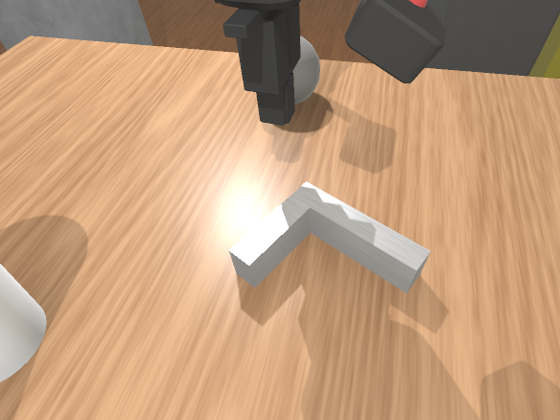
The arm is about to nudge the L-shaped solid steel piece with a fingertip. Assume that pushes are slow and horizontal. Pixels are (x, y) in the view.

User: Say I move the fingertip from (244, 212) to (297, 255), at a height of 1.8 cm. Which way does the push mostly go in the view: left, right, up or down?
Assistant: right

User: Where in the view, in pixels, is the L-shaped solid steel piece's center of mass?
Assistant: (323, 236)

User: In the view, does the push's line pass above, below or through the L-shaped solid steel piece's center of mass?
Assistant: Below it

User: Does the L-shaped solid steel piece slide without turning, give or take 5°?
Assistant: No
